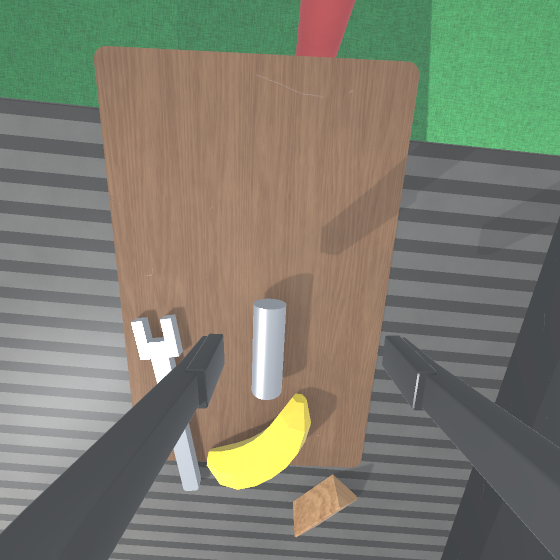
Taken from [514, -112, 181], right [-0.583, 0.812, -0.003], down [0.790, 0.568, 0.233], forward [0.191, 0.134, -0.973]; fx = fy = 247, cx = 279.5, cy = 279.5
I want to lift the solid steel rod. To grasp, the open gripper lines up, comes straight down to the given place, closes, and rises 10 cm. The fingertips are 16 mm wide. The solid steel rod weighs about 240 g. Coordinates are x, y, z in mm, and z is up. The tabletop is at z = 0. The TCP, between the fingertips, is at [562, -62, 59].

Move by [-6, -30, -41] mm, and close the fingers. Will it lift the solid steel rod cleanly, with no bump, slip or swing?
No

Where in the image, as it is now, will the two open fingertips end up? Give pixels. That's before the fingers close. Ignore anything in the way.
[205, 289] and [331, 290]

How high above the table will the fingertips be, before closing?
19 mm
